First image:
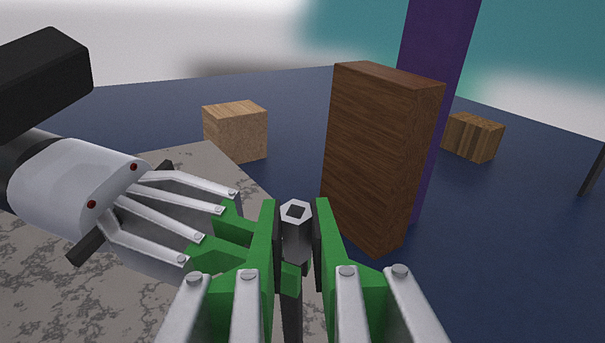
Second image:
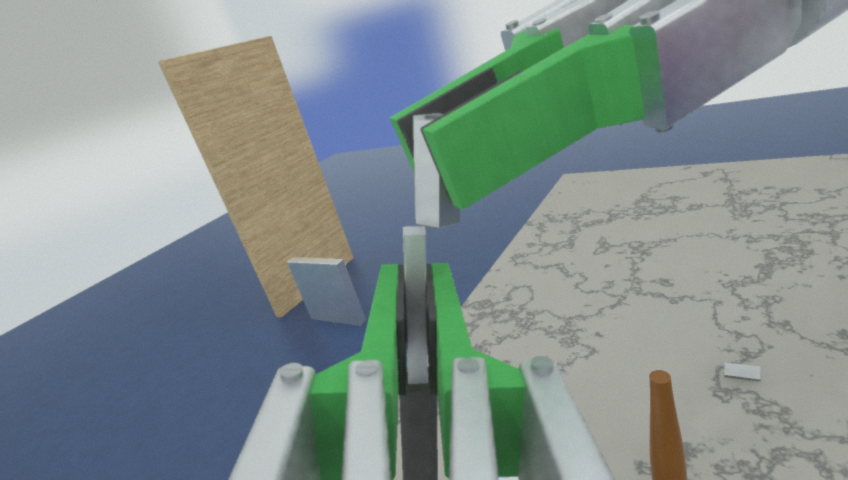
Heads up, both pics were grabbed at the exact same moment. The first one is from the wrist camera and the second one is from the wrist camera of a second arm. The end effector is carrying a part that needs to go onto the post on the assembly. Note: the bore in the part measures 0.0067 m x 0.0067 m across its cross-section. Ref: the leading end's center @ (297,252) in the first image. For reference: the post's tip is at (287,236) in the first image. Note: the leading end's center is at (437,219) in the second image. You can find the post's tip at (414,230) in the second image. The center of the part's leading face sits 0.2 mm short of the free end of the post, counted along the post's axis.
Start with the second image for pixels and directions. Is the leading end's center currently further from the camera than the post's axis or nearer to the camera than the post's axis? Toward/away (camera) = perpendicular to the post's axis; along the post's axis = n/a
Further
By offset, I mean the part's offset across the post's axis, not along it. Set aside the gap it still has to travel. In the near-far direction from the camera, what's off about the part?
It's too far from the camera.
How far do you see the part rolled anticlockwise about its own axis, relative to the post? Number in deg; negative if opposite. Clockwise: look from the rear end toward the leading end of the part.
-0.2
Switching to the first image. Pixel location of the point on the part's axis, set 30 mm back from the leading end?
(295,211)
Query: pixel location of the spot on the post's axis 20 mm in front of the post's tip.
(285,210)
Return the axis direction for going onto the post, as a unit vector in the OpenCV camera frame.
[0.01, 0.73, 0.68]
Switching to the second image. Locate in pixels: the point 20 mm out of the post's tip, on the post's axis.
(412,161)
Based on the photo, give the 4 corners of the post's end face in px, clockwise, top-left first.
(402,226), (424,226), (425,234), (403,235)
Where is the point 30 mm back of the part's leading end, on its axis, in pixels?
(436,117)
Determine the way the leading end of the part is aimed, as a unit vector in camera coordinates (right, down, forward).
[0.01, 0.92, 0.39]
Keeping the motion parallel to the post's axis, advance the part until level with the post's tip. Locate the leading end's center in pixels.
(437,220)
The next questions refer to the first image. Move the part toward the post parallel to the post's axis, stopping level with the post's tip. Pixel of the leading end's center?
(297,252)
